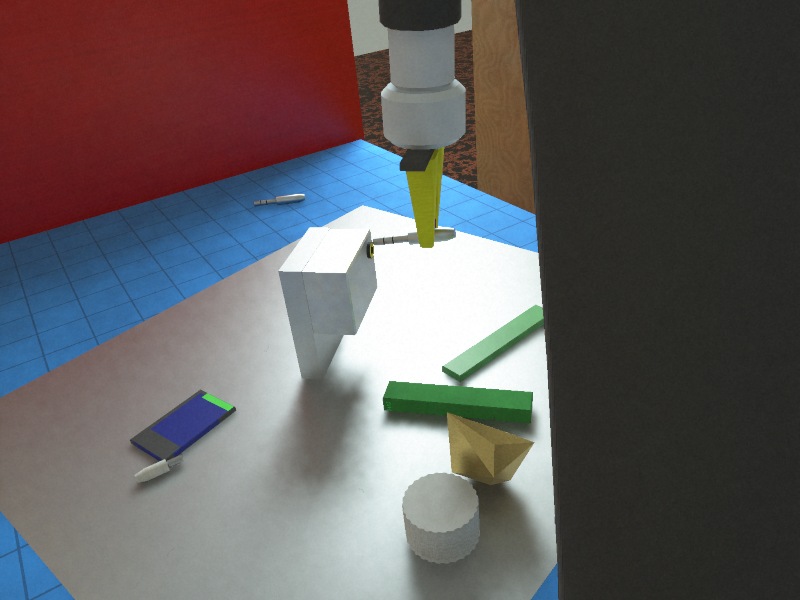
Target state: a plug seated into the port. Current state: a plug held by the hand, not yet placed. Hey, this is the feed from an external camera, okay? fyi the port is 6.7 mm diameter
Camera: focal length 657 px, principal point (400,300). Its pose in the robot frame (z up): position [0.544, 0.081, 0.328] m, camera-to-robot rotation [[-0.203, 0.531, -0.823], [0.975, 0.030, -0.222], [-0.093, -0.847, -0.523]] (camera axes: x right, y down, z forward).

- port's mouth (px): (371,250)
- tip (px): (373,241)
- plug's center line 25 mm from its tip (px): (403,238)
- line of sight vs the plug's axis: 71°
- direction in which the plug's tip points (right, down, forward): [-0.95, 0.08, 0.29]
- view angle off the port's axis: 75°
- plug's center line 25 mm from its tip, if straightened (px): (404,242)
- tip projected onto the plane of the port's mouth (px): (371,241)
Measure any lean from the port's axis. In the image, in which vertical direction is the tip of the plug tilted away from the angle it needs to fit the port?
Down
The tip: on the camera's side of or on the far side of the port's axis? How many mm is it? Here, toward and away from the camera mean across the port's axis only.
Unclear from this view: somewhere between 7.0 mm to the camera's side and 7.0 mm to the far side. I'd look again from closer, or from another side.
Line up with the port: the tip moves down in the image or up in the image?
down
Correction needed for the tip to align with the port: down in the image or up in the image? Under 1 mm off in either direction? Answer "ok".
down
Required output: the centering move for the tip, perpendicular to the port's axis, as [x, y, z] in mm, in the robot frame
[1.3, 0.0, -6.9]
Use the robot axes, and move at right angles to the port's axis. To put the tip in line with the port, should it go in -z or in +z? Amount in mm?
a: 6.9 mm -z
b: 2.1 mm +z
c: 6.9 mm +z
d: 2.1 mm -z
a
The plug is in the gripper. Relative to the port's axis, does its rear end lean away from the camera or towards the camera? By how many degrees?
4° towards
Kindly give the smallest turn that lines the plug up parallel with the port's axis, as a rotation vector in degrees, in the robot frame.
[-7, 0, 0]
